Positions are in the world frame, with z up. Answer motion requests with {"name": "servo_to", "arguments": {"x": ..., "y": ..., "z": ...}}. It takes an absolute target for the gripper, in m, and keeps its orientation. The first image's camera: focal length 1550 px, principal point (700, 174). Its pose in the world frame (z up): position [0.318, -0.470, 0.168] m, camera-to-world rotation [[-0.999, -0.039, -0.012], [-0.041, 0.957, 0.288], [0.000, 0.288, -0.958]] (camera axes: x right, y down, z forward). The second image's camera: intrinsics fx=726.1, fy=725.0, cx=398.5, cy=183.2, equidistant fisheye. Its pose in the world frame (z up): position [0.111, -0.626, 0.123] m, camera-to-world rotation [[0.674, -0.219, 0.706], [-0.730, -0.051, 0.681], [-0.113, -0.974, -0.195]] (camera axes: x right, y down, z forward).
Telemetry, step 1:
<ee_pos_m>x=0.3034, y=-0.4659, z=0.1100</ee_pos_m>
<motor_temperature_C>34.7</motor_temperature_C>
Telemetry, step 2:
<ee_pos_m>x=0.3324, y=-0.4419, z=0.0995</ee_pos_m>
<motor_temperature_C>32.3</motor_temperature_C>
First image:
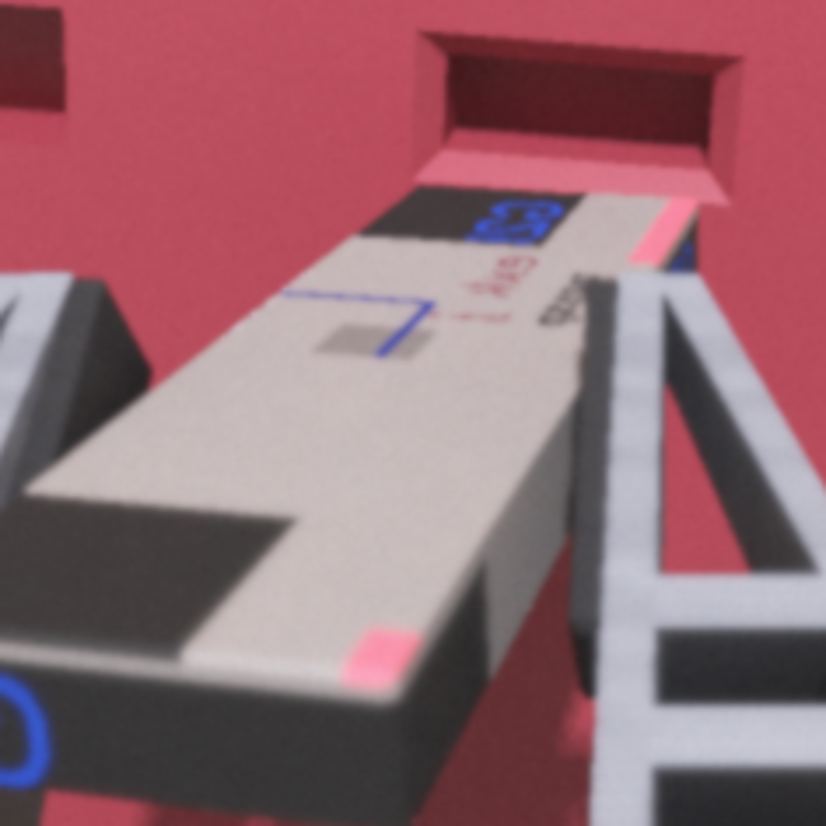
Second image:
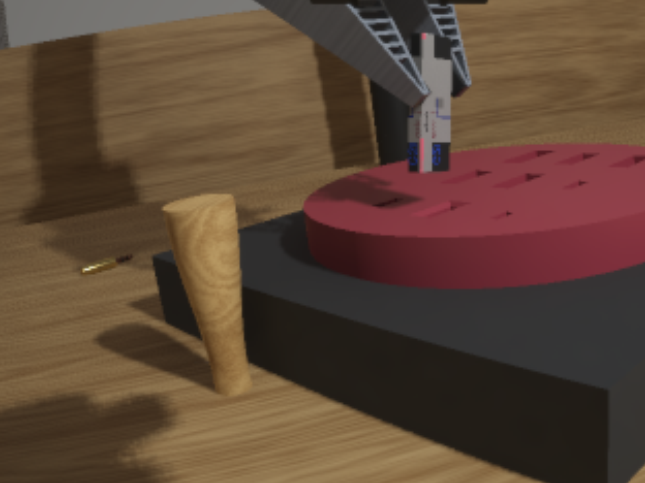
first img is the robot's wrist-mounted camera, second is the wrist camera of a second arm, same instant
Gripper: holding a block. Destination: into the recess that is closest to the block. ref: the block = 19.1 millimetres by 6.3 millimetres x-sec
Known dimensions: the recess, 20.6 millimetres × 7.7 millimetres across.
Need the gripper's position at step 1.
x=0.3034, y=-0.4659, z=0.1100
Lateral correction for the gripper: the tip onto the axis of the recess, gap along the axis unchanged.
{"name": "servo_to", "arguments": {"x": 0.3325, "y": -0.4460, "z": 0.0995}}
